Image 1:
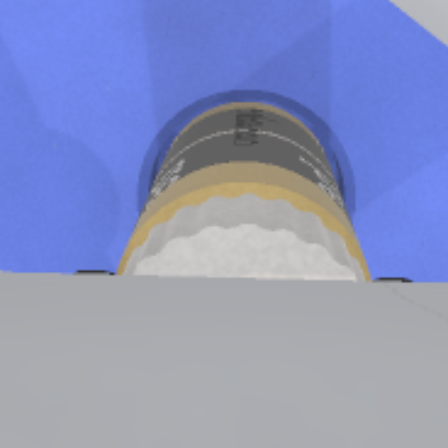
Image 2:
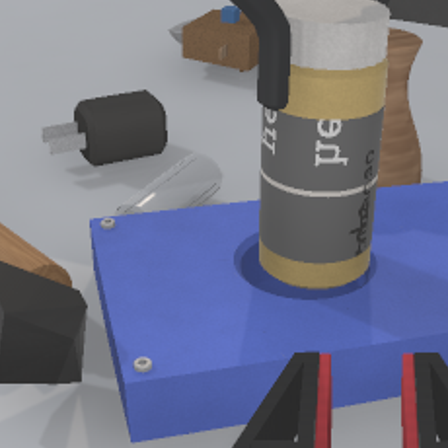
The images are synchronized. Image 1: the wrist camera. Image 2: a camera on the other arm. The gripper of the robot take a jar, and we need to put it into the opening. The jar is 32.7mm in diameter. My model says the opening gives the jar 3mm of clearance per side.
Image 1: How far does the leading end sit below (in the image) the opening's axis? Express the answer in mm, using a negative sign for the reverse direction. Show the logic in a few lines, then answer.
Leading end at [246, 186], opening at [246, 202]
Gap along the axis ≈ 0.1 mm
Pushed straight in, it lands at [246, 186]
Its miss has a component of 15.8 px toward the top of the picture
Scale that way ≈ 5.05 px/mm
Offset = 15.8 / 5.05 = 3.1 mm
So: -3.1
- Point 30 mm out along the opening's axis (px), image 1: [245, 250]
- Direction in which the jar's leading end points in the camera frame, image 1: [-0.01, -0.41, 0.91]
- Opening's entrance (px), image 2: [305, 259]
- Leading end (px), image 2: [313, 262]
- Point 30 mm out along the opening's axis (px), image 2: [310, 168]
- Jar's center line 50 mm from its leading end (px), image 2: [323, 104]
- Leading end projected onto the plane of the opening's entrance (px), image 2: [313, 263]
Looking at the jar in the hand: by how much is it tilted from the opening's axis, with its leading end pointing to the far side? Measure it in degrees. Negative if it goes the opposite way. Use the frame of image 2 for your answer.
0
